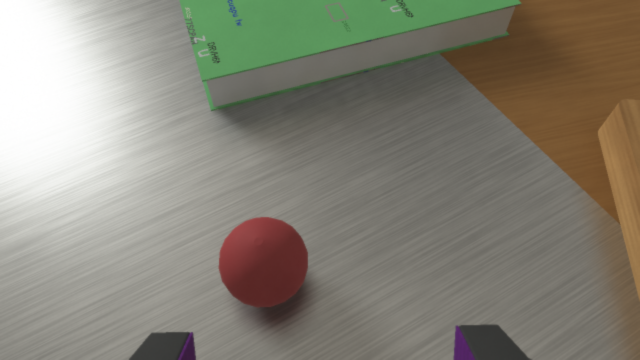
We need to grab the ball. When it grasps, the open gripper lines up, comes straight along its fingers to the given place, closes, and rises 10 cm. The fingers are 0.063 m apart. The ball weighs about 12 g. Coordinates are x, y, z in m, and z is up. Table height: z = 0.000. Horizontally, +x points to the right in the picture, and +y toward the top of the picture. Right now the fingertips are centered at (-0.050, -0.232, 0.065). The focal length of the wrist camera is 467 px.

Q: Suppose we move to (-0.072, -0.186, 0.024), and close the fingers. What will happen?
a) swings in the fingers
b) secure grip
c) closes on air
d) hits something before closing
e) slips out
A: b

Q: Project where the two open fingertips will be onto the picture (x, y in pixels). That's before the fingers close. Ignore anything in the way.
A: (181, 254) and (351, 250)
